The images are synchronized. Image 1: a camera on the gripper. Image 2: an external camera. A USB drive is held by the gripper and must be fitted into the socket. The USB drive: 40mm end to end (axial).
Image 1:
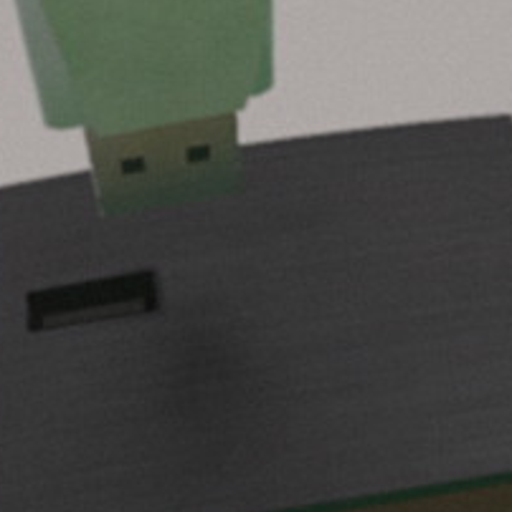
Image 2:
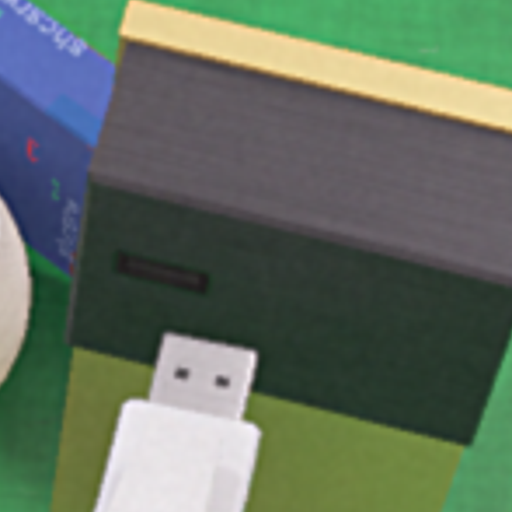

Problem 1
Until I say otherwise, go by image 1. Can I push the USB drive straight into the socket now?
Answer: Not yet. Swing the USB drive's rear end 3° toward the viewer, pivoting on its tip. Roll it 3° clockwise, as seen from its rear end. Shift the USB drive 9 mm to the left and 1 mm toward the viewer. Then push it straight in.
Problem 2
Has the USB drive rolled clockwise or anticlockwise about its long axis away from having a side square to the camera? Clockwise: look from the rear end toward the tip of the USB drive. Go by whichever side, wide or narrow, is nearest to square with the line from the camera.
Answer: anticlockwise
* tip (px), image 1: [168, 188]
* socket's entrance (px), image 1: [90, 301]
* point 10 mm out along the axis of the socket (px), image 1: [69, 235]
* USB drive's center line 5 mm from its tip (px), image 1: [162, 147]
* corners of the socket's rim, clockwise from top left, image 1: [25, 292], [153, 269], [159, 310], [27, 334]
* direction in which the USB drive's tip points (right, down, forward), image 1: [-0.01, 0.44, 0.90]
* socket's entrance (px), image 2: [162, 273]
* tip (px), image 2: [209, 351]
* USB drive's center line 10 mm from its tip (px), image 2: [194, 414]
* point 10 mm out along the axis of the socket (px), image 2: [144, 335]
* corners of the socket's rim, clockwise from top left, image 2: [118, 251], [210, 274], [205, 294], [115, 271]
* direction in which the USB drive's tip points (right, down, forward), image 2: [0.26, -0.85, 0.46]
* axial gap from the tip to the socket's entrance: 11 mm
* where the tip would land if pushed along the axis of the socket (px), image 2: [229, 280]
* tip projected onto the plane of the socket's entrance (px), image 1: [182, 265]
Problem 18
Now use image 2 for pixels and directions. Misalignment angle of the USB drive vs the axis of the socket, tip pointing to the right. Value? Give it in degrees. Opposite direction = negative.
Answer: -1
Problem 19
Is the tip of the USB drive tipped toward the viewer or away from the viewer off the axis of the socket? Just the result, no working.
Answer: away
